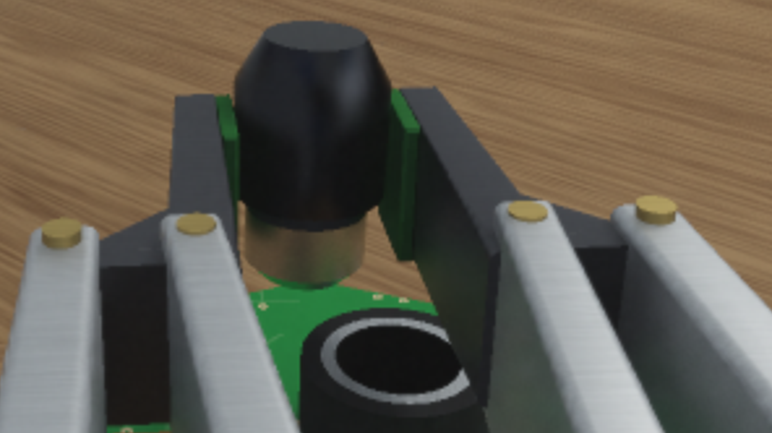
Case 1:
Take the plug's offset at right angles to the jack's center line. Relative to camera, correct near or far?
Near
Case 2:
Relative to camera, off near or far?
Far
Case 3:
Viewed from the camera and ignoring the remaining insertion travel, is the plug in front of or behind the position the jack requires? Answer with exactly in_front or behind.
behind
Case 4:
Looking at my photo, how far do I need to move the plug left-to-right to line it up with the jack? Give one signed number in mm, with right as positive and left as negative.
+15.2 mm
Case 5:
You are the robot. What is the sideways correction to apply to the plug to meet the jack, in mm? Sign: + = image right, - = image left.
+15.2 mm
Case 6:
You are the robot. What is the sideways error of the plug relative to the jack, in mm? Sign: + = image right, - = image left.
-15.2 mm
